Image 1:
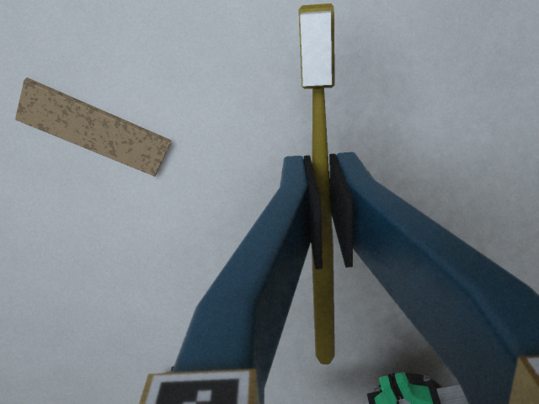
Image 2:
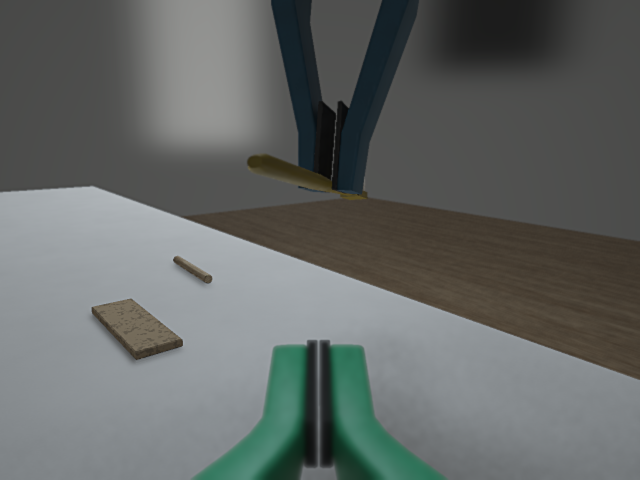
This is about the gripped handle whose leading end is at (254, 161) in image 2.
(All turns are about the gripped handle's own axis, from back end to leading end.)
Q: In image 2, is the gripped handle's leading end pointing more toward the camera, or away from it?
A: Toward
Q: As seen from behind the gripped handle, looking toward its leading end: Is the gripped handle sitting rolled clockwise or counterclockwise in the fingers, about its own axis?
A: Clockwise
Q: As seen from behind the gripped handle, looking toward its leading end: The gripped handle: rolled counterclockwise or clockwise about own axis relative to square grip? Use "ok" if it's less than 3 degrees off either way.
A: Clockwise
